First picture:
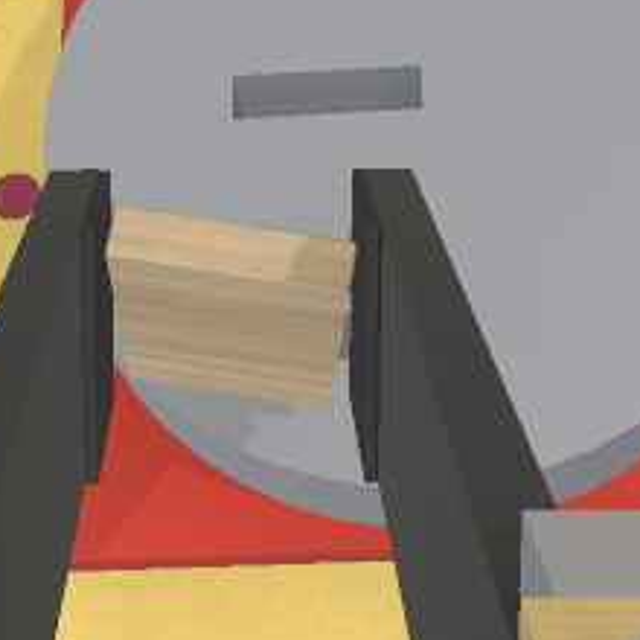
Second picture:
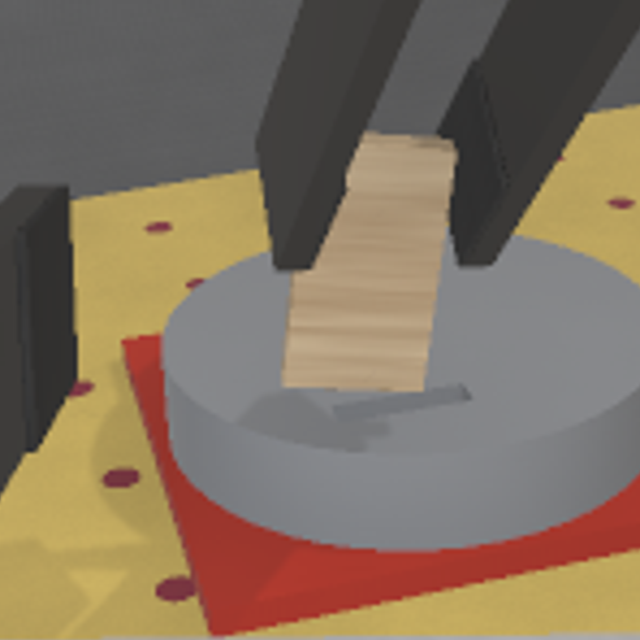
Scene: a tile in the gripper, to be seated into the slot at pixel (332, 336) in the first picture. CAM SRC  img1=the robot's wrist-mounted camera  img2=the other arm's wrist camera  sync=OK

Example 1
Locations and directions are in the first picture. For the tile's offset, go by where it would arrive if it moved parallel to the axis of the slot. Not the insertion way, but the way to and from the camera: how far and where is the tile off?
4 mm too close to the camera

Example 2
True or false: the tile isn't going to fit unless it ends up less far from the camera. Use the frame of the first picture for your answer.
False

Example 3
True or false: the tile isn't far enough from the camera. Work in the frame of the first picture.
True

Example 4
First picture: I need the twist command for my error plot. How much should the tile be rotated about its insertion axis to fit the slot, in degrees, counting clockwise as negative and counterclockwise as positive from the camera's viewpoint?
10°

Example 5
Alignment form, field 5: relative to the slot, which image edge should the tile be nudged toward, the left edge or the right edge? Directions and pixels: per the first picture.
Right edge

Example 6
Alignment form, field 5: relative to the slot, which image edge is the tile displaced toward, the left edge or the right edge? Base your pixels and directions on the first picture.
Left edge

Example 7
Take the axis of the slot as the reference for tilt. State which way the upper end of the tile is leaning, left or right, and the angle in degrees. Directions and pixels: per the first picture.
Right, 6 degrees

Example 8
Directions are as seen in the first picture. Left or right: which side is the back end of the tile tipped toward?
Right

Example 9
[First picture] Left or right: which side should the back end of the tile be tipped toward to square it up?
Left

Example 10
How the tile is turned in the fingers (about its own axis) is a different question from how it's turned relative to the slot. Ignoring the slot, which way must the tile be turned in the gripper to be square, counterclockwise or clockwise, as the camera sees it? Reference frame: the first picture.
It must be turned counterclockwise in the gripper.

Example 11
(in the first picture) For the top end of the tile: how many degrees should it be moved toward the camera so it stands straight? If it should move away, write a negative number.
-5°
